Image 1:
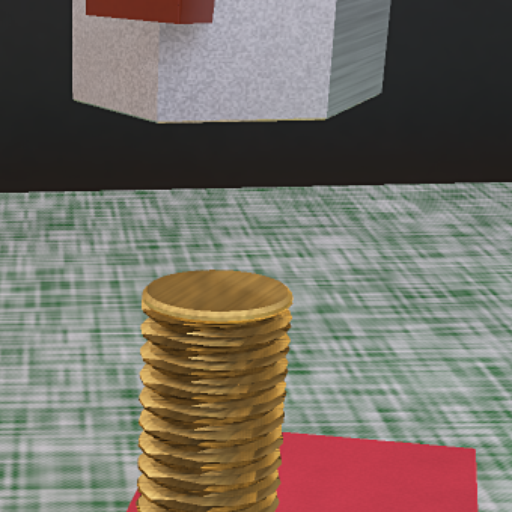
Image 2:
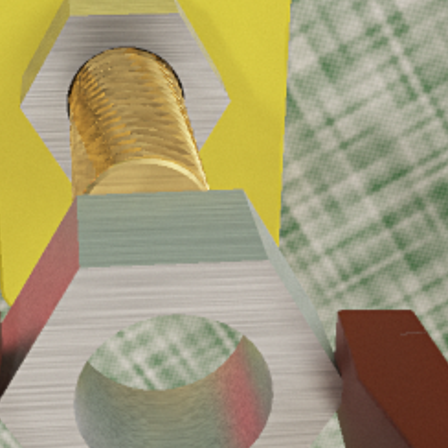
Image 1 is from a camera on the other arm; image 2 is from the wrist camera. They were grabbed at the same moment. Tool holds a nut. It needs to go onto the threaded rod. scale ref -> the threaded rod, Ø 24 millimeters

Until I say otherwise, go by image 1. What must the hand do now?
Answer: It's lined up and straight, so push it straight on.
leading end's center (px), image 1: (226, 97)
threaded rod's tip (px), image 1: (217, 289)
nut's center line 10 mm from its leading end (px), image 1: (229, 23)
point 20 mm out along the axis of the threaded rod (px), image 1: (223, 157)
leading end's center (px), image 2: (160, 316)
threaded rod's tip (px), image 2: (145, 225)
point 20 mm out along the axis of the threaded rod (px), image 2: (155, 285)
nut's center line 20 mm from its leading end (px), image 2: (173, 399)
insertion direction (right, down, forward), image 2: [-0.09, -0.42, 0.90]
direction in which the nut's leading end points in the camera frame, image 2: [-0.09, -0.42, 0.90]
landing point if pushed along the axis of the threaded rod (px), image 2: (145, 225)
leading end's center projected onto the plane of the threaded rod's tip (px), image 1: (216, 289)
